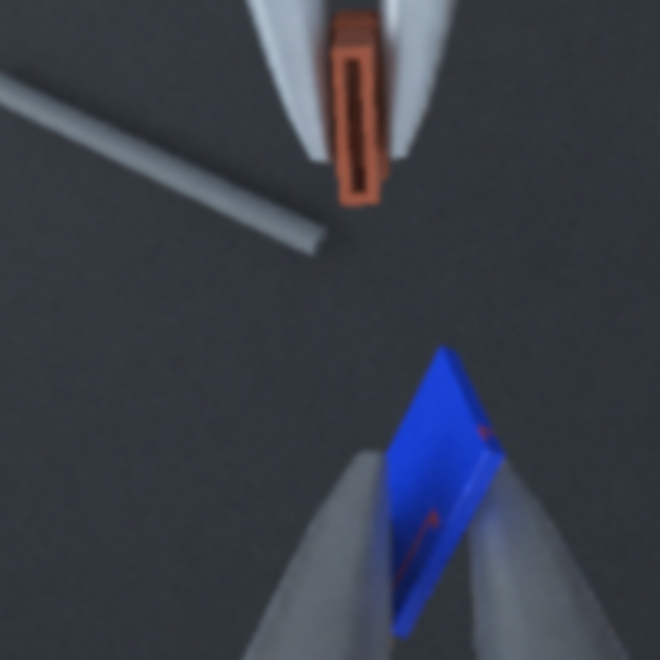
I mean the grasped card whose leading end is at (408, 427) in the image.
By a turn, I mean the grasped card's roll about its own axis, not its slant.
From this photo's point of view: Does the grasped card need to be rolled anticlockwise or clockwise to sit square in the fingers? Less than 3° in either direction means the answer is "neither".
Anticlockwise

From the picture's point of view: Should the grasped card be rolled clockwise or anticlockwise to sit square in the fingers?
Anticlockwise

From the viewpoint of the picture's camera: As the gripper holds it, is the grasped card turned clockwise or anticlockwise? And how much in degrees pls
Clockwise, 27°
